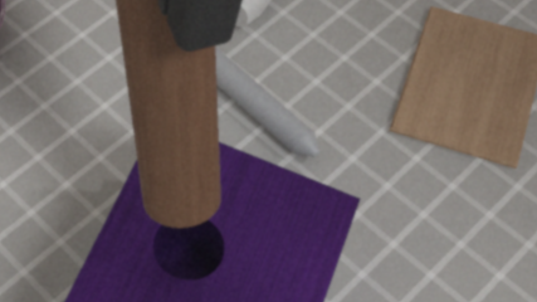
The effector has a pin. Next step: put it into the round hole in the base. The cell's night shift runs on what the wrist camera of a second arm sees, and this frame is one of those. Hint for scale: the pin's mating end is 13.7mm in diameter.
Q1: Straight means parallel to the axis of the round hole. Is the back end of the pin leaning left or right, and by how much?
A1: Left, 11°

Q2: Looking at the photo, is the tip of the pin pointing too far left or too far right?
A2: It's pointing too far right.

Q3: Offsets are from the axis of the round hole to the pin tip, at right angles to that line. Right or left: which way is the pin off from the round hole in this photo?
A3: It's off to the left.

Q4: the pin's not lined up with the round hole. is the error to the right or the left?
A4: to the left

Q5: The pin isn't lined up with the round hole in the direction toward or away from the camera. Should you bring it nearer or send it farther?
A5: Nearer

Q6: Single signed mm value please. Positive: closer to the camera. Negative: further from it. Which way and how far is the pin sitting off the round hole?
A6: -1

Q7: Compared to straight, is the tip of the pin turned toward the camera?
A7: Yes
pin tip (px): (181, 199)
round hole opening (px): (189, 246)
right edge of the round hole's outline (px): (224, 253)
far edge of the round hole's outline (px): (195, 214)
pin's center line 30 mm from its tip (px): (169, 55)
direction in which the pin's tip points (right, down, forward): [0.05, 0.67, 0.74]
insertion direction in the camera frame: [-0.10, 0.40, 0.91]
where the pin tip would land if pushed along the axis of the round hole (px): (175, 236)
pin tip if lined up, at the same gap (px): (197, 209)
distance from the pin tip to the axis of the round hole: 3 mm
